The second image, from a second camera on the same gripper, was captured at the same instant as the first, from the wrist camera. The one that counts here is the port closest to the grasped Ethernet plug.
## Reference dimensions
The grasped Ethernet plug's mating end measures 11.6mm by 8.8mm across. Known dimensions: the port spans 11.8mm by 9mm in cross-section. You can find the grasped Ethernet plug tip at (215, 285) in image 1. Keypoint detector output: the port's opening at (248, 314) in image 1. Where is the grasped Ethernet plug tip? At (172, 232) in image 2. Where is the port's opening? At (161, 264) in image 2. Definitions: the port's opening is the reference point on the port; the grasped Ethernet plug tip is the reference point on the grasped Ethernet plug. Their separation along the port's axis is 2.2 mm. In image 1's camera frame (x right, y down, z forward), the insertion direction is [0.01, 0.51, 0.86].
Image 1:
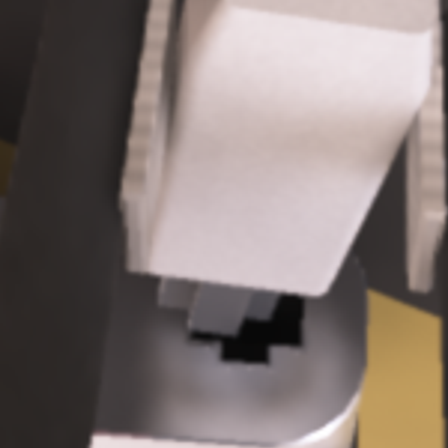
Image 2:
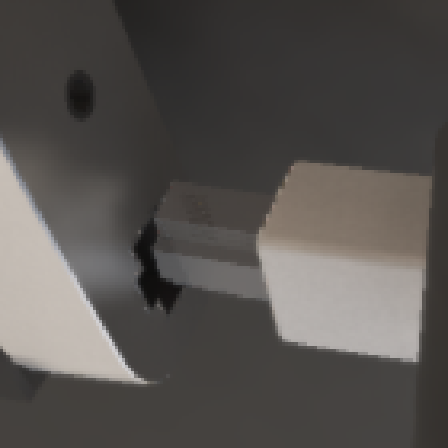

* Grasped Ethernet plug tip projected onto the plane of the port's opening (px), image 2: (157, 232)
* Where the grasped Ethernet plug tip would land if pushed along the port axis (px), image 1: (215, 294)

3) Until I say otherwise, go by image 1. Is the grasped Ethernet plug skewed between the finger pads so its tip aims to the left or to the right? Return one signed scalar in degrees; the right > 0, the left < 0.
-9

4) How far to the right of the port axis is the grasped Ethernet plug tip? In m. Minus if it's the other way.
-0.0034

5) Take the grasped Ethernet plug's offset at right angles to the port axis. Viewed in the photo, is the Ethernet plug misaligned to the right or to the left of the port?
Left
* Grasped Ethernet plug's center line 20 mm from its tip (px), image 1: (247, 195)

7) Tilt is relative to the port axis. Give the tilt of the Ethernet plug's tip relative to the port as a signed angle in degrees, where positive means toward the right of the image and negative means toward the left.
-9°

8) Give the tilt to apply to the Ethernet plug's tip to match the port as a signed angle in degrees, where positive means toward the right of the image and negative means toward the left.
+9°
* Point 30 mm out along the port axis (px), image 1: (251, 170)
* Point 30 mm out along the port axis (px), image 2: (386, 273)
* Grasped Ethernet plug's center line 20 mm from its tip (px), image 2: (326, 257)

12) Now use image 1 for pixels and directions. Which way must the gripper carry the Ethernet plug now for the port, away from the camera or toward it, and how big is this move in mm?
Toward the camera, 2.3 mm.

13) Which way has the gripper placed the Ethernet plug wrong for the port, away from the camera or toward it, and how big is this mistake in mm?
Away from the camera, 2.3 mm.

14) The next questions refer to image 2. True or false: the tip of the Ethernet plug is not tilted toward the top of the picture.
False
